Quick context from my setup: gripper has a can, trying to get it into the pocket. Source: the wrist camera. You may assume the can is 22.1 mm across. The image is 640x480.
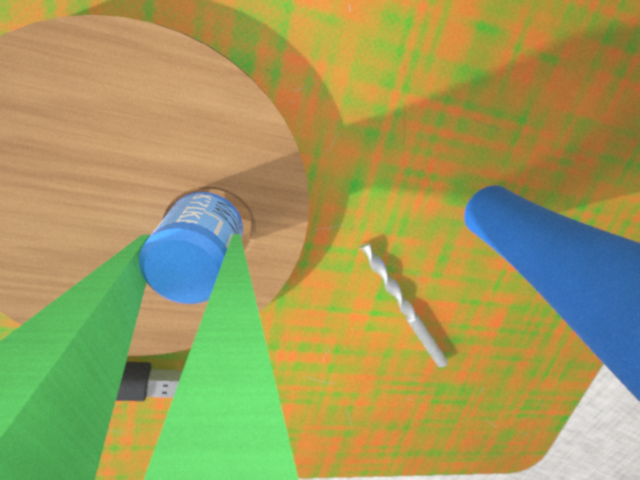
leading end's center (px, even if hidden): (208, 223)
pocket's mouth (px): (209, 230)
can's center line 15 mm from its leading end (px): (195, 246)
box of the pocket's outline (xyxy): [165, 190, 252, 267]
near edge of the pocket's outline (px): (213, 190)
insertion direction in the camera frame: [-0.20, -0.42, 0.88]
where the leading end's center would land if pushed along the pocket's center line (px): (208, 220)
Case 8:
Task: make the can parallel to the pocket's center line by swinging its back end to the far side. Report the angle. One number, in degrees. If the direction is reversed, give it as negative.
-3.6
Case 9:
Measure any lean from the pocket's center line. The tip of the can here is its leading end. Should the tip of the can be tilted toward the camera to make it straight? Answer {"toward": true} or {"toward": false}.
{"toward": false}
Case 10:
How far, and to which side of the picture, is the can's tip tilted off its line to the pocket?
10.4° to the right
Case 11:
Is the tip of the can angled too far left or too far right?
Too far right
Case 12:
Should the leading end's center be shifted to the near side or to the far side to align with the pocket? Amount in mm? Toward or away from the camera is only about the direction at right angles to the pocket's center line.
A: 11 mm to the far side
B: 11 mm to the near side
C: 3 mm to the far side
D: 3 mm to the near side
C
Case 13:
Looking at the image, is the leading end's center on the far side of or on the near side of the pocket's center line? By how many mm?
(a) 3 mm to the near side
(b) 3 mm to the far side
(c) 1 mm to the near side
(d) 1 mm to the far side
a
